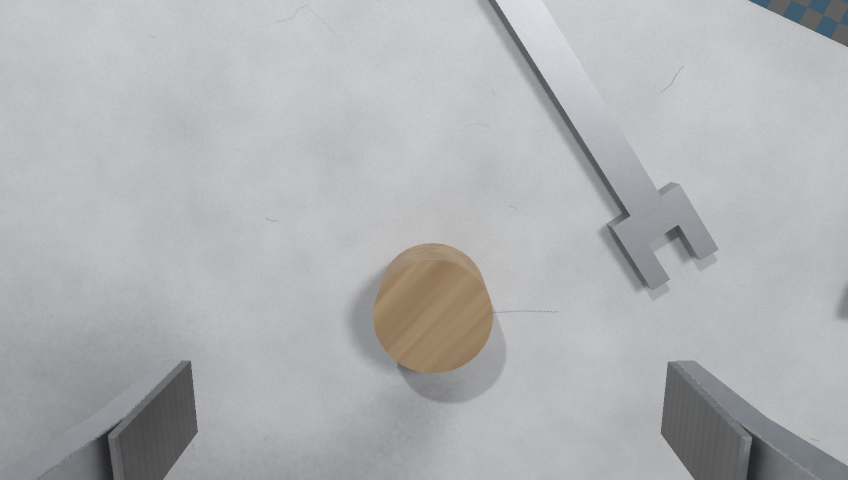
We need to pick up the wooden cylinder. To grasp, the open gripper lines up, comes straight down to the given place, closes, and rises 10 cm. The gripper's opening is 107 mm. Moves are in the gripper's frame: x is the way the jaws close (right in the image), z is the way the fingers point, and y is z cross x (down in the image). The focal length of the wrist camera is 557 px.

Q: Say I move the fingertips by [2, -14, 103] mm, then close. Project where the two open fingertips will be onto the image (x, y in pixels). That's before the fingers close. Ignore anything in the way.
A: [301, 238] and [566, 238]

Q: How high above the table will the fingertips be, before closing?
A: 10 mm

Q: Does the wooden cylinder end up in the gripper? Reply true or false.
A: false
